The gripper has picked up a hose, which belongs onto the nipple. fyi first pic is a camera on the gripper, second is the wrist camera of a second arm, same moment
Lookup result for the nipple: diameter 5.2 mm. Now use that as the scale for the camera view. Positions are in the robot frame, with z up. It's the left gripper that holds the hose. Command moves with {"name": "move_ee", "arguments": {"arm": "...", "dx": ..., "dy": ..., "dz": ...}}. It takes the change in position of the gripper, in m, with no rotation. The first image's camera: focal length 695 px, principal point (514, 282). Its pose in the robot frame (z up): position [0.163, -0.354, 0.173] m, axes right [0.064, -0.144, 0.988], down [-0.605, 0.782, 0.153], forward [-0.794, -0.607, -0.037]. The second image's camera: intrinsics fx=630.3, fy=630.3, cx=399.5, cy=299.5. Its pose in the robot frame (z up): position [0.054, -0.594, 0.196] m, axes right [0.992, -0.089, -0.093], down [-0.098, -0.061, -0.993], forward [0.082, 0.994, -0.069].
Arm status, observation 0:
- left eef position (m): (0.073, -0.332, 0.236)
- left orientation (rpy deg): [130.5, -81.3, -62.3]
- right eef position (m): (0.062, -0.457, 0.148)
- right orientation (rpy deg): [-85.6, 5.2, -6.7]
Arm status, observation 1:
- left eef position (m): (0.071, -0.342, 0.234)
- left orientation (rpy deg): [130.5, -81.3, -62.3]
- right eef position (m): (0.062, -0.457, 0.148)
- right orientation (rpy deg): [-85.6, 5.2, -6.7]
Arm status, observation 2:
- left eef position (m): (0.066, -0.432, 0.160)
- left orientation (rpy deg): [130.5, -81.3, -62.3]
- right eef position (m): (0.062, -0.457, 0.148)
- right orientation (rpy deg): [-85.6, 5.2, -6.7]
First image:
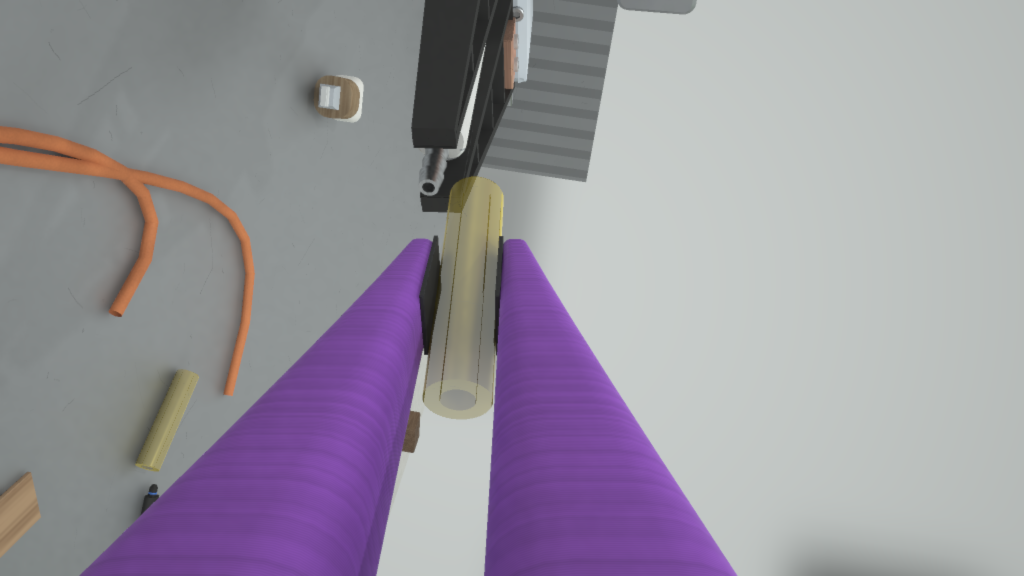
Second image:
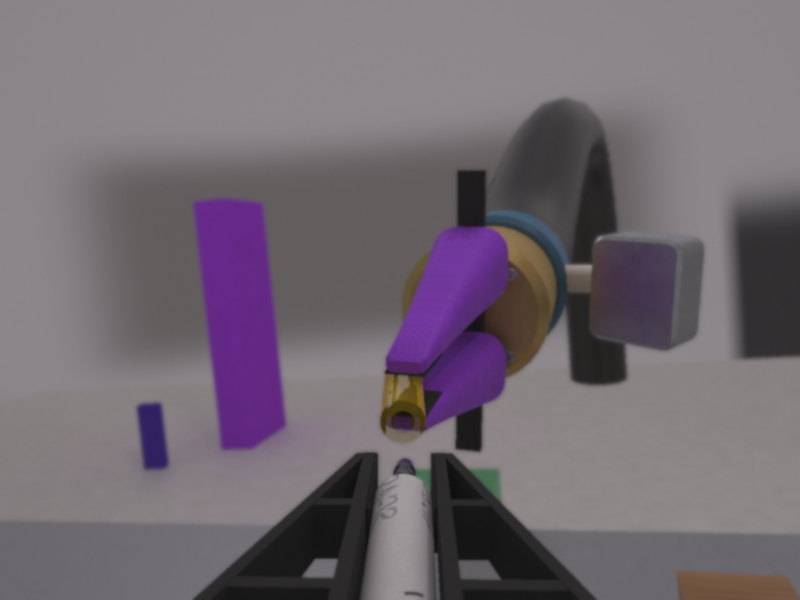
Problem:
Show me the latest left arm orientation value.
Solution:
[130.5, -81.3, -62.3]
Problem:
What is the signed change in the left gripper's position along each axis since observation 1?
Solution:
(-0.005, -0.090, -0.074)
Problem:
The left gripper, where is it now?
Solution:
(0.066, -0.432, 0.160)
